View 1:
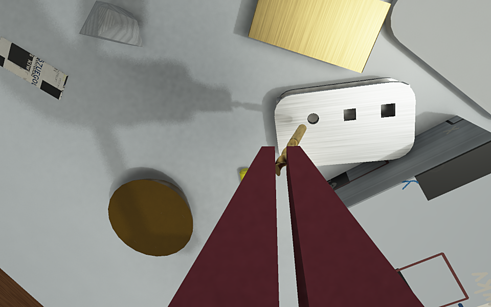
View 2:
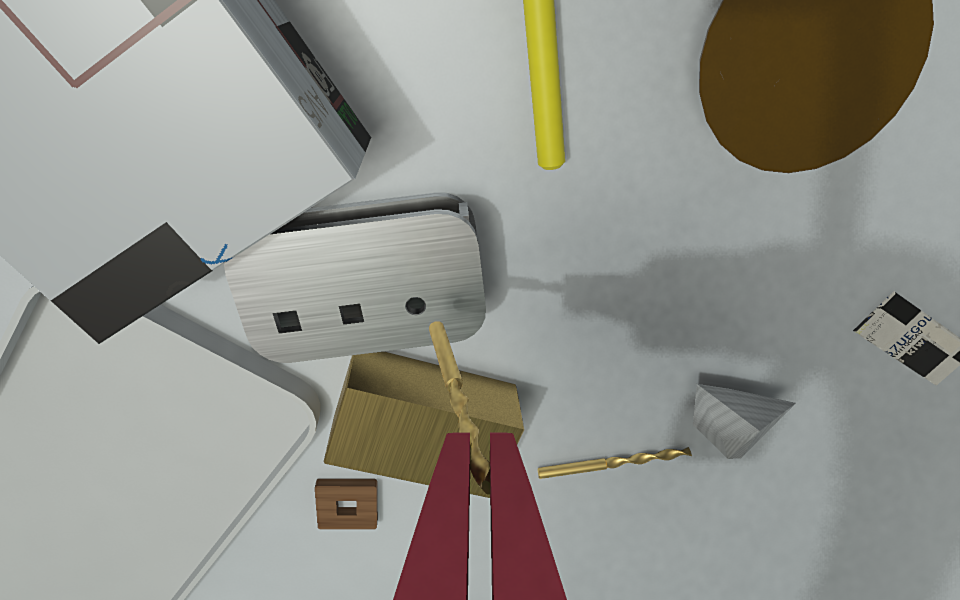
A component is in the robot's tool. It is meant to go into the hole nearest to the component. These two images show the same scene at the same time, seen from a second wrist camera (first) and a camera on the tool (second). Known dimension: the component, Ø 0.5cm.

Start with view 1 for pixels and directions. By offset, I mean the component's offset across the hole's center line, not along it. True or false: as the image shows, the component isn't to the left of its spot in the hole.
False

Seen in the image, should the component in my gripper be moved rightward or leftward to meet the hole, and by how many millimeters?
Rightward, 7.3 mm

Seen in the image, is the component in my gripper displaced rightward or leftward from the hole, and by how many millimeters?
Leftward, 7.3 mm

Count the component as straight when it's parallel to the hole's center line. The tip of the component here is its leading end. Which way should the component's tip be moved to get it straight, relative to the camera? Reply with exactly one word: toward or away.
toward

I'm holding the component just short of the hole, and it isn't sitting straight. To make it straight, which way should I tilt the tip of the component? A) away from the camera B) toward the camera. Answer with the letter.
B

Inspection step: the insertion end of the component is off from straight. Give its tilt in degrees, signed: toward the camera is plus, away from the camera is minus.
-4°

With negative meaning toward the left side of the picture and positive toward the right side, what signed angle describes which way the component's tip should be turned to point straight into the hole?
-9°
